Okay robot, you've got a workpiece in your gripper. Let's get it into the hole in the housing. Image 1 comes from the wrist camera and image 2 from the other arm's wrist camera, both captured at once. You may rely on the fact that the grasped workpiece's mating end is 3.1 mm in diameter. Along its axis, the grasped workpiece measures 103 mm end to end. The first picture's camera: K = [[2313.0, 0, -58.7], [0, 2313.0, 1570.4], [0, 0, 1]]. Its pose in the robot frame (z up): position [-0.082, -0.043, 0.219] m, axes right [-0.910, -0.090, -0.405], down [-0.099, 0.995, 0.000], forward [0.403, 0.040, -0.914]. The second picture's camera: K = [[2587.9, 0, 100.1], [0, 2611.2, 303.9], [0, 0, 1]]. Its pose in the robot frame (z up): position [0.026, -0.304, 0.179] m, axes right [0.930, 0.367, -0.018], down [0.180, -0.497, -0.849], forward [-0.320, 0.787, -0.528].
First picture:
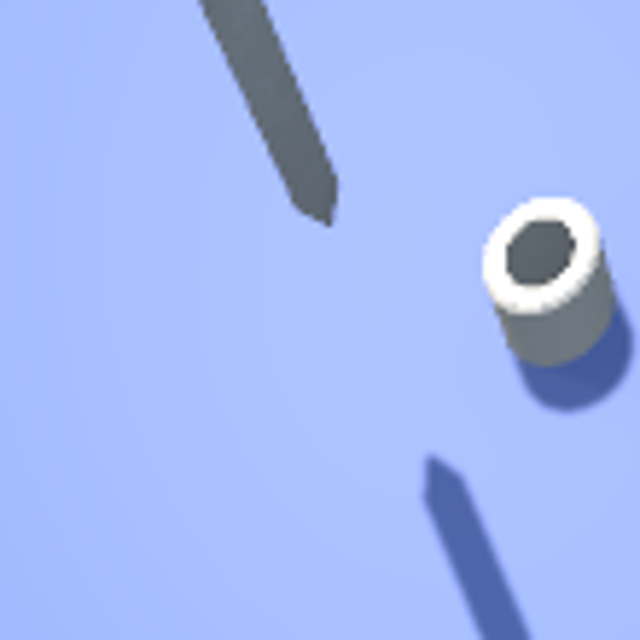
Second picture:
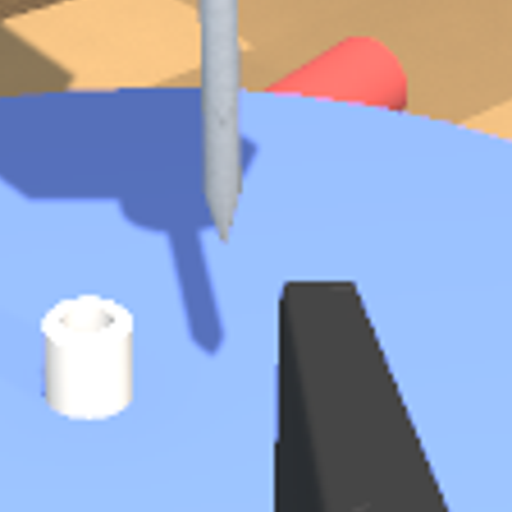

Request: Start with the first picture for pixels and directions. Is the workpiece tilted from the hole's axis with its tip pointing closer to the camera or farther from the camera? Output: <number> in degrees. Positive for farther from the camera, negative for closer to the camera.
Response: 6
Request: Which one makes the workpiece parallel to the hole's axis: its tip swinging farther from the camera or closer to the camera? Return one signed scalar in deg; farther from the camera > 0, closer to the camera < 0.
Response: -6
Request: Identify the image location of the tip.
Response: (329, 223)
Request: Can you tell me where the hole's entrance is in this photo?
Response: (539, 252)
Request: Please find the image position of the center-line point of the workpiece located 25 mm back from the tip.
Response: (239, 20)
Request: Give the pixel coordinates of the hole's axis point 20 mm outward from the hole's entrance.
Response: (483, 77)
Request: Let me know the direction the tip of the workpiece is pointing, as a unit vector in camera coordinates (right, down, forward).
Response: [0.36, -0.09, 0.93]
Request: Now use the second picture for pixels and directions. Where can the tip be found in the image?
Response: (224, 243)
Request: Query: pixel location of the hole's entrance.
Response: (87, 319)
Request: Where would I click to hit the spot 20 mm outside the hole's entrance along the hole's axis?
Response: (82, 112)
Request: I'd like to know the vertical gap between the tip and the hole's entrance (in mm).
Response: 9.3 mm
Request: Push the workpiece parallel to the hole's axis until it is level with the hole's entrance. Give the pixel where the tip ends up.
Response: (223, 337)
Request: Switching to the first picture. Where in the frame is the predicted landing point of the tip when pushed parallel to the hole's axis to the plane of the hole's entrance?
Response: (363, 294)
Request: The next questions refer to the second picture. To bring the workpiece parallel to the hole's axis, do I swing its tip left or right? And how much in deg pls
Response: Left, 1°
